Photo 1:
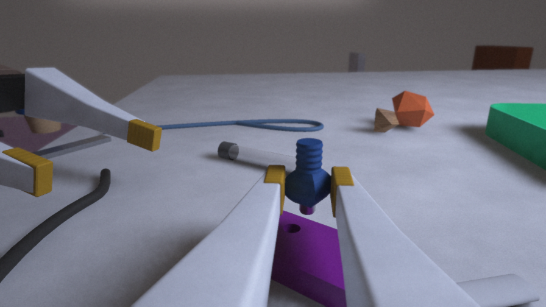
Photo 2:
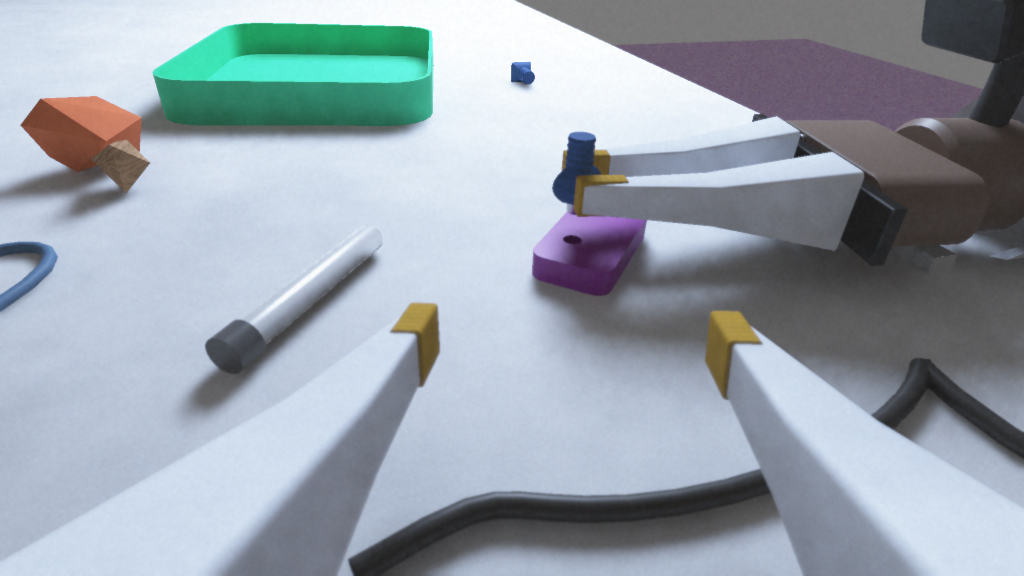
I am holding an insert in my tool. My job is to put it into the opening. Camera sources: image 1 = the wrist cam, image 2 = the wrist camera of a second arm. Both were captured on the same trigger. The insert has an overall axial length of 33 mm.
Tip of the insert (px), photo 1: [307, 211]
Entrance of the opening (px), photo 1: [291, 228]
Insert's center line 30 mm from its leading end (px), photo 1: [309, 148]
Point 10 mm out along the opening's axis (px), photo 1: [292, 208]
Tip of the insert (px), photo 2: [574, 211]
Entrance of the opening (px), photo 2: [572, 239]
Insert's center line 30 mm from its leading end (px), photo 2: [581, 143]
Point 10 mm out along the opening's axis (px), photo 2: [574, 218]
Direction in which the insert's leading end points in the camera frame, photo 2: [-0.04, 0.84, 0.54]
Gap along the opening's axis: 10 mm
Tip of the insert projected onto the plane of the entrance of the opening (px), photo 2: [572, 231]
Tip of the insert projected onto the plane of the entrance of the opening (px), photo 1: [306, 230]
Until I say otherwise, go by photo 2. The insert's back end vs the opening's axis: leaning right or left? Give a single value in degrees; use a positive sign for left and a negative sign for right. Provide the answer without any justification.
0
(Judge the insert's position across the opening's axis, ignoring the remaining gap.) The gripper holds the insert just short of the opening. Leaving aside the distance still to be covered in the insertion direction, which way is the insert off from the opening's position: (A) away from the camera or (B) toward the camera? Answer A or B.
A
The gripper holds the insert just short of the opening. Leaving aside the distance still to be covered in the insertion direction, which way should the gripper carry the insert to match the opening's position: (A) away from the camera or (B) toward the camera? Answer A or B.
B
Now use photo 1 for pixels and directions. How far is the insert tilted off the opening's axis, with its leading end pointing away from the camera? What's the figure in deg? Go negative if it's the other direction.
0
